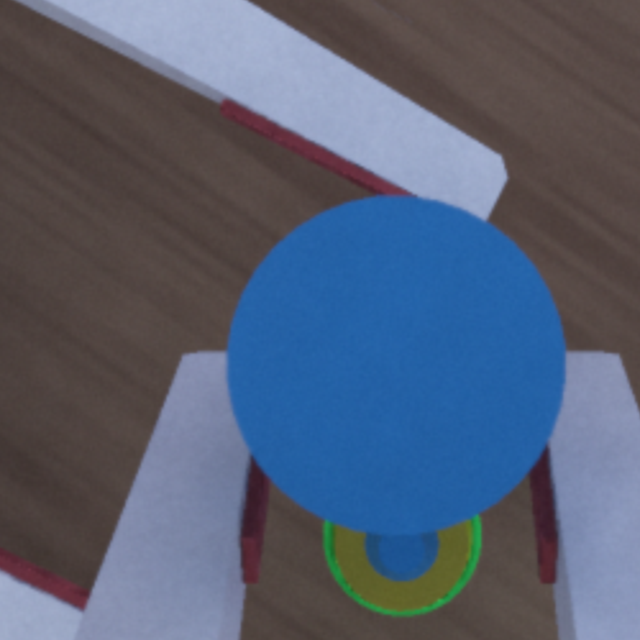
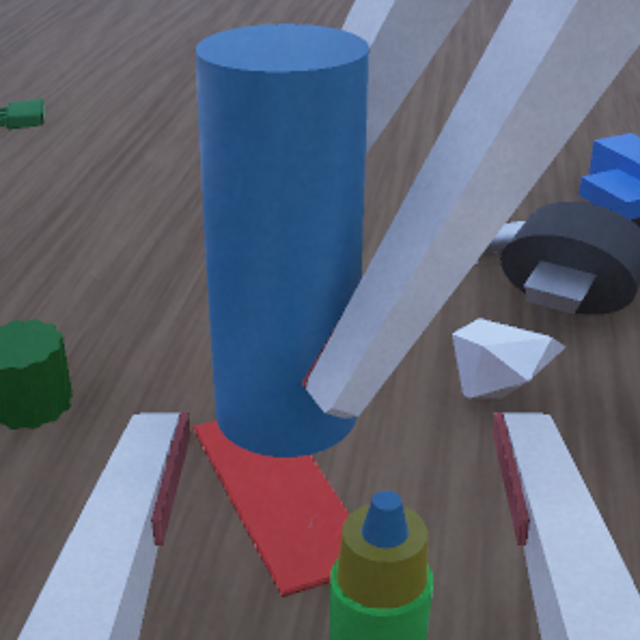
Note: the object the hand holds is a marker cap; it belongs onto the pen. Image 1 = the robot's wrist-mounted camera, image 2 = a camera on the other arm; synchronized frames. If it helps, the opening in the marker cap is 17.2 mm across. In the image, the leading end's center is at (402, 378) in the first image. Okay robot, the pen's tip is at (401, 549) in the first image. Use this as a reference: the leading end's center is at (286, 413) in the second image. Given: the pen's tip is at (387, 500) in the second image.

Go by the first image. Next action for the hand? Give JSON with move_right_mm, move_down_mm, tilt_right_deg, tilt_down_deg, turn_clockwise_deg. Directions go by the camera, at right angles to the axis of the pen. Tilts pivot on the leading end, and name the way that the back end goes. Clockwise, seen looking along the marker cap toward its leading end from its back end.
{"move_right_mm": -0.2, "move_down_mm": 17.2, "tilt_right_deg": 0, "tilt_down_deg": 0, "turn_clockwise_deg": 0}
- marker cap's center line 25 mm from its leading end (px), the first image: (399, 373)
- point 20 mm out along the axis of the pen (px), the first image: (399, 568)
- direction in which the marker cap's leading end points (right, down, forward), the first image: [0.00, 0.06, 1.00]
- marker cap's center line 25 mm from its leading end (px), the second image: (284, 257)
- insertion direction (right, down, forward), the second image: [-0.02, 0.81, 0.59]
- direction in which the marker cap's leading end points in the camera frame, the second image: [-0.02, 0.81, 0.59]
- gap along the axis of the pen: 23.0 mm
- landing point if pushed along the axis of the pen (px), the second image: (289, 531)
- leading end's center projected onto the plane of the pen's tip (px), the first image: (403, 381)
